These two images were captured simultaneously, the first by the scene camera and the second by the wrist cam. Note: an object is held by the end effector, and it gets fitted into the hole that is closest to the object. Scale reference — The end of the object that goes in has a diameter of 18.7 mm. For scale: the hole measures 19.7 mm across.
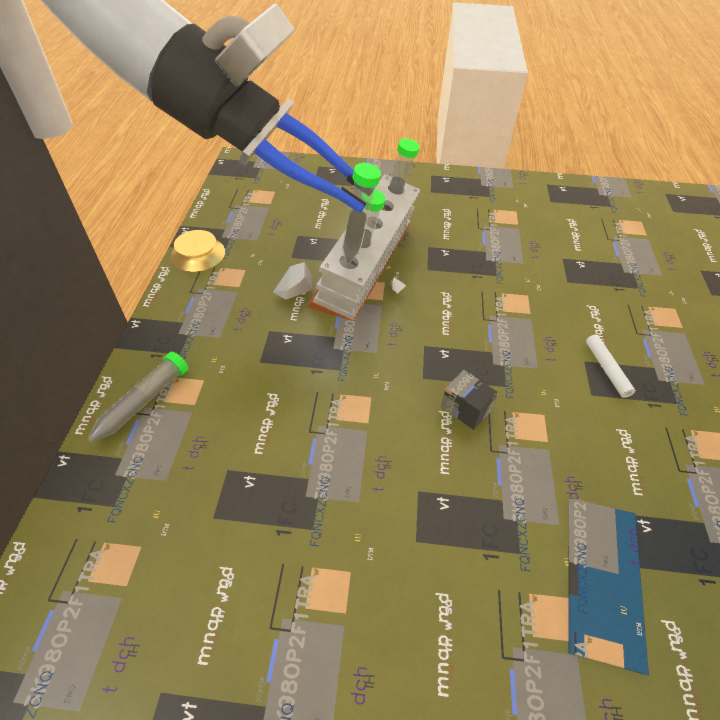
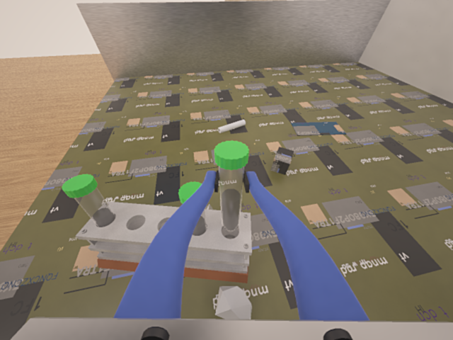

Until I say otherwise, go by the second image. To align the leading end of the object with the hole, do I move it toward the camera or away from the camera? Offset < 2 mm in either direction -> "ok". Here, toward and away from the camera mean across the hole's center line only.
ok
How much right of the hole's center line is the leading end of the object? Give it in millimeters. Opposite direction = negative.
0.3
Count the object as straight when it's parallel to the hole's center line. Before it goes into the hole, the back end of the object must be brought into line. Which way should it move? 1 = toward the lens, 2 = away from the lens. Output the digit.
2
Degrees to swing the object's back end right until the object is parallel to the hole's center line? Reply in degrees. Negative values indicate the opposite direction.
1
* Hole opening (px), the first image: [348, 261]
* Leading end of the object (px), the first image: [348, 261]
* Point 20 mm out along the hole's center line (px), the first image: [352, 247]
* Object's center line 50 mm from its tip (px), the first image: [356, 221]
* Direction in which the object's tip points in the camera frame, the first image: [-0.18, 0.60, 0.78]
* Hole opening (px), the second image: [230, 230]
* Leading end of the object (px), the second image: [230, 230]
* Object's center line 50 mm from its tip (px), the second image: [230, 200]
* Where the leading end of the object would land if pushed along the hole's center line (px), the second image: [230, 230]
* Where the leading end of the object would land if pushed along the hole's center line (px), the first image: [348, 261]
